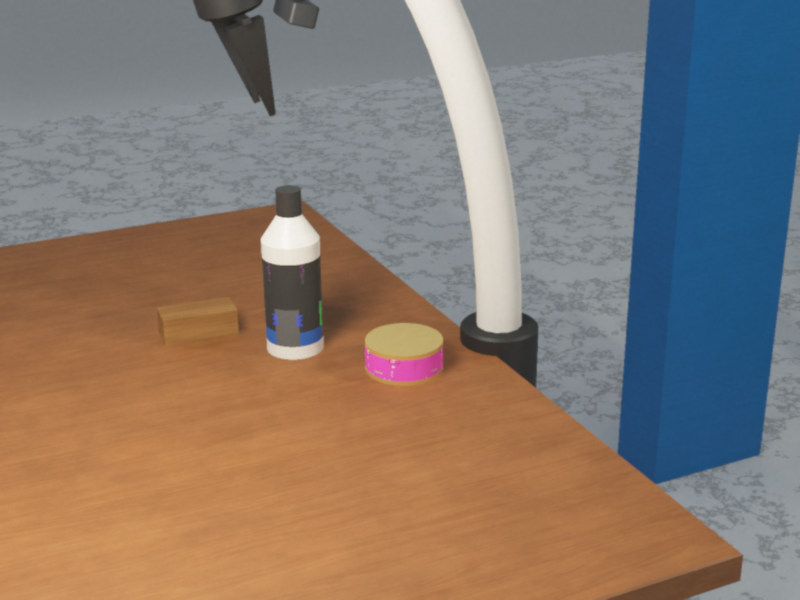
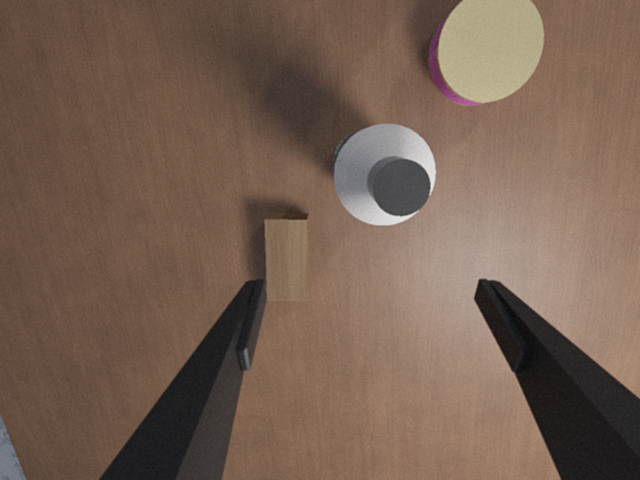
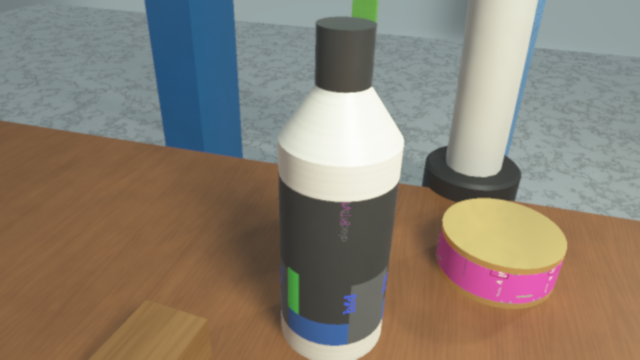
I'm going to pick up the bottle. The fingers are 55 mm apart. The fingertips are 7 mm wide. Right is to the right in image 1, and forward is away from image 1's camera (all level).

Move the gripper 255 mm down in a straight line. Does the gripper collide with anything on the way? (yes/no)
yes
